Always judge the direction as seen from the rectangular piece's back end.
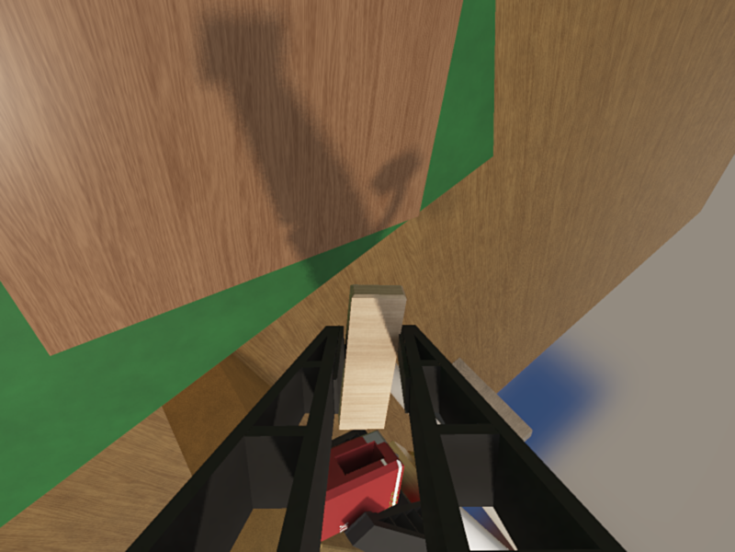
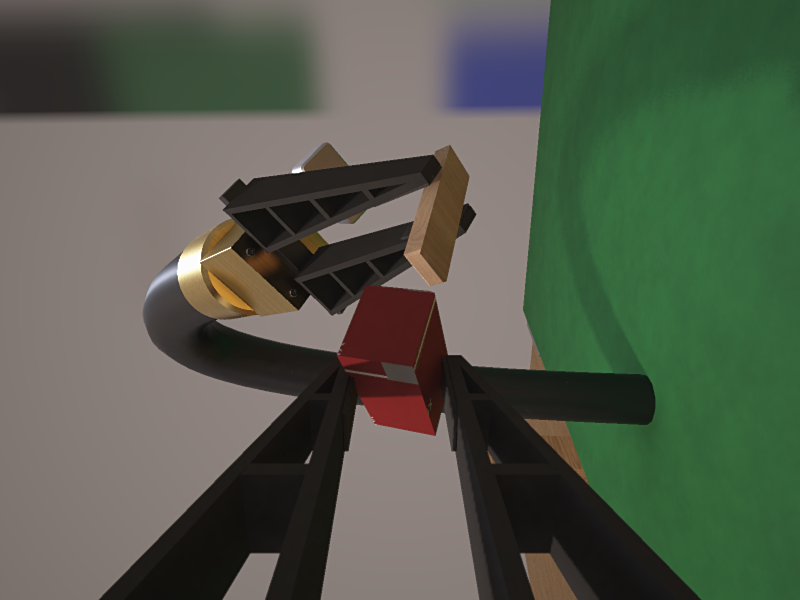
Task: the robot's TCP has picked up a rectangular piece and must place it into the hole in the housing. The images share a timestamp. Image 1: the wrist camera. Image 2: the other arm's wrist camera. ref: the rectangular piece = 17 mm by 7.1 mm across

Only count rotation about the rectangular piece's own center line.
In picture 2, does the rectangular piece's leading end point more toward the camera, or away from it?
toward
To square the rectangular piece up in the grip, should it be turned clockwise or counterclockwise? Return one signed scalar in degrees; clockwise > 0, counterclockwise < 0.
+6
